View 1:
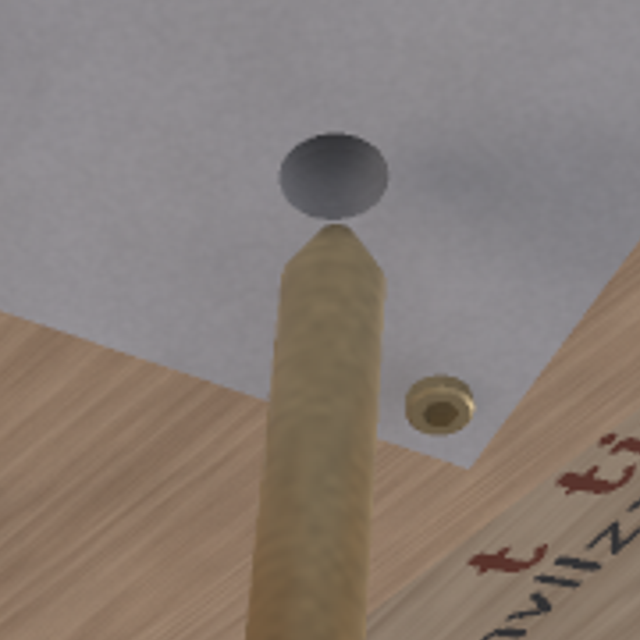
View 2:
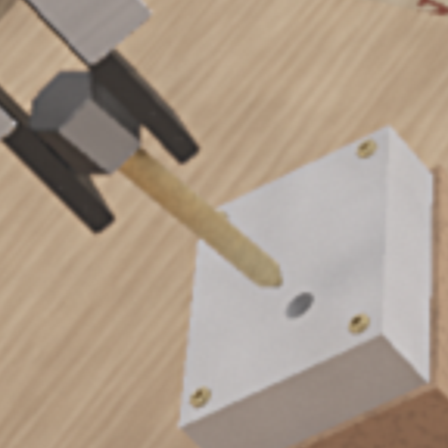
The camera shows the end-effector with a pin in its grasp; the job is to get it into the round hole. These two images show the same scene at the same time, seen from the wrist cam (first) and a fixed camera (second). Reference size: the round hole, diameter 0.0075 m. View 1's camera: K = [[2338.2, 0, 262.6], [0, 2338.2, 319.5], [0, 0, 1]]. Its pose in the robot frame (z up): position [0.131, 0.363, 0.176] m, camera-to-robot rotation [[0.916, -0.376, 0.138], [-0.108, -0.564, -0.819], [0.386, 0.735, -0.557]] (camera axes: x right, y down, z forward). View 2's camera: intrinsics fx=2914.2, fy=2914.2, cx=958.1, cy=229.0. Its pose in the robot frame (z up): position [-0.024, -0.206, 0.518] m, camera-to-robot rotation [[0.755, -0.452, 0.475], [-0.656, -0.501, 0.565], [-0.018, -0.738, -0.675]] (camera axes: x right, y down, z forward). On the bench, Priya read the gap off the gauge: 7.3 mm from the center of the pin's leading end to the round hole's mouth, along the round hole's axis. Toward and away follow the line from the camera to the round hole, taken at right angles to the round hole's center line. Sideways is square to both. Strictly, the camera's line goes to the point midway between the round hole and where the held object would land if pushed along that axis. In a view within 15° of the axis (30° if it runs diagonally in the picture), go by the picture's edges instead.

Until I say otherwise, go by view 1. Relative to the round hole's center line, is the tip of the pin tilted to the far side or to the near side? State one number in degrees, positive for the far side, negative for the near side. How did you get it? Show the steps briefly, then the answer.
Tip at [336, 236]
20 mm back along its center line: [318, 474]
If it were straight, that would be at [344, 451]
The difference has a component of 24.6 px to the far side
At about 11.83 px/mm, that's 24.6 / 11.83 = 2.1 mm
Its back end leans asin(2.1 / 20) = 6° that way, so its tip points to the near side
Answer: -6
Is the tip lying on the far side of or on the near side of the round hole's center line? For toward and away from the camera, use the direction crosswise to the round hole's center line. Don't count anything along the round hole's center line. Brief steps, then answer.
View 1: tip at [336, 236], round hole at [333, 177]
View 2: tip at [278, 283], round hole at [299, 305]
Let g be the gap along the axis, d the offset away from view 1's camera, and s the offset to the right in view 1
s ≈ 0.0 mm
In view 1 it looks 3.9 mm out along the axis: 0.62 g + 0.79 d = 3.9
In view 2 it looks 6.5 mm out along the axis: 0.84 g - 0.55 d - 0.02 s = 6.5
Solving: g = 7.2 mm, d = -0.8 mm
Answer: Near side
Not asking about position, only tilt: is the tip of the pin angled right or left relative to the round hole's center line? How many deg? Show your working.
Tip at [336, 236]
20 mm back along its center line: [318, 474]
If it were straight, that would be at [344, 451]
The difference has a component of 27.6 px left
At about 16.73 px/mm, that's 27.6 / 16.73 = 1.6 mm
Its back end leans asin(1.6 / 20) = 5° that way, so its tip points right
Answer: Right, 5 degrees
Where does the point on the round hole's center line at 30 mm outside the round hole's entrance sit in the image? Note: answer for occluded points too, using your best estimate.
[345, 492]
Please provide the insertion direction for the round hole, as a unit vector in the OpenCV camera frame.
[0.00, -0.66, 0.75]
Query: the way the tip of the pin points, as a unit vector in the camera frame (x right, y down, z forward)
[0.08, -0.74, 0.67]
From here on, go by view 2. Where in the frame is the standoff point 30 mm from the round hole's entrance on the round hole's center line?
[215, 218]
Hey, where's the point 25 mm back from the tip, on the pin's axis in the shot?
[205, 222]
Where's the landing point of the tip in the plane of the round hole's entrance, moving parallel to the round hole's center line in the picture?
[298, 304]
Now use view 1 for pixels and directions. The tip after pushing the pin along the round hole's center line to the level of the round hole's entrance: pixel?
[334, 168]
